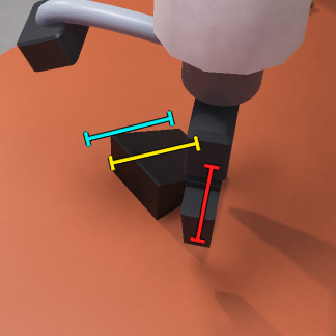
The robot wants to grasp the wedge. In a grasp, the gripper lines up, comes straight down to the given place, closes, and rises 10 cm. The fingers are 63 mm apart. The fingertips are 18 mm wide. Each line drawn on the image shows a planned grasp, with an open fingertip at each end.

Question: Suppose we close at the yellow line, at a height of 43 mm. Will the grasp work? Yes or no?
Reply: No
